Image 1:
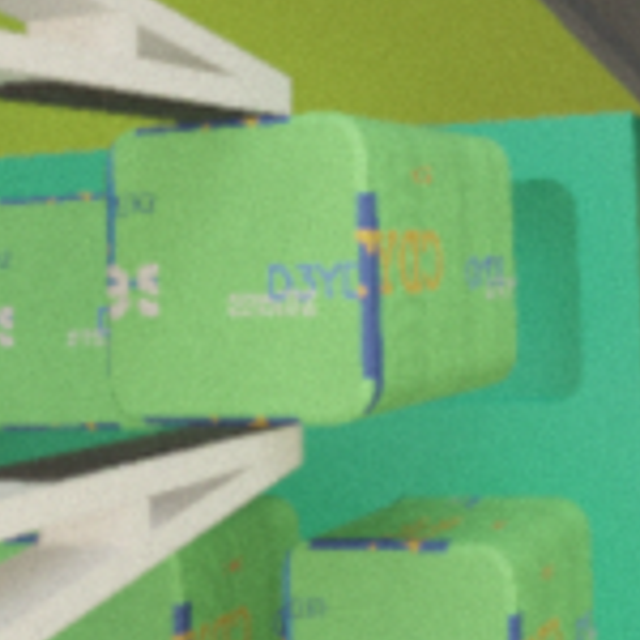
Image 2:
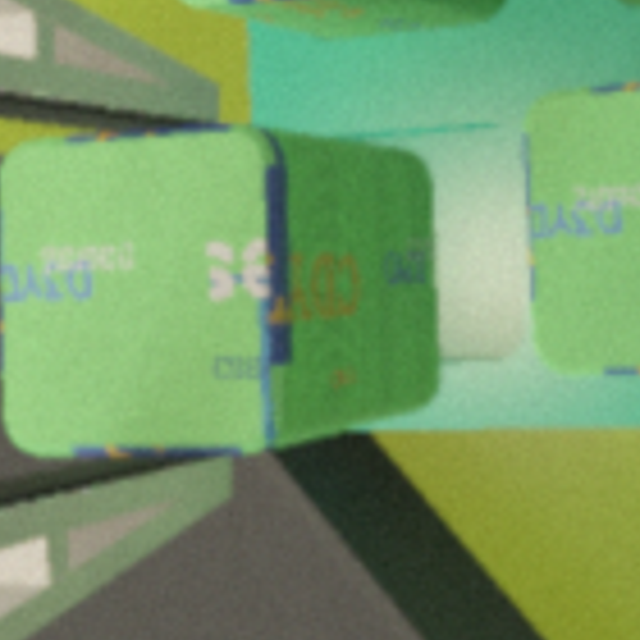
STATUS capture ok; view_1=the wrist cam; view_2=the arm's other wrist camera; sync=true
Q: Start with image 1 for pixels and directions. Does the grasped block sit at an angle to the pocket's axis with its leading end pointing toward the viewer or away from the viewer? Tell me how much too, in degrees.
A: toward, 3°
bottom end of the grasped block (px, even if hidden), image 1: (402, 264)
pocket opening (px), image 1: (474, 292)
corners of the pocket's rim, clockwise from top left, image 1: (370, 189), (575, 177), (584, 401), (377, 404)
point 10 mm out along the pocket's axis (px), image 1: (448, 295)
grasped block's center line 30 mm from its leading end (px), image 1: (276, 269)
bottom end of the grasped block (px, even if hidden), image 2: (320, 283)
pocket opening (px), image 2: (412, 245)
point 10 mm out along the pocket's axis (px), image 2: (377, 246)
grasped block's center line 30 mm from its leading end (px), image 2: (182, 289)
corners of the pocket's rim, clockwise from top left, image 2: (305, 137), (515, 120), (526, 360), (314, 365)
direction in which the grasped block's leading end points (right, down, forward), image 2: [0.34, 0.04, 0.94]
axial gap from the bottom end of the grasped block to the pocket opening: 25 mm
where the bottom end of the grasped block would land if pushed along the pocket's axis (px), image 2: (414, 278)
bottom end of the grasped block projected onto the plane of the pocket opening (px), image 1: (473, 262)
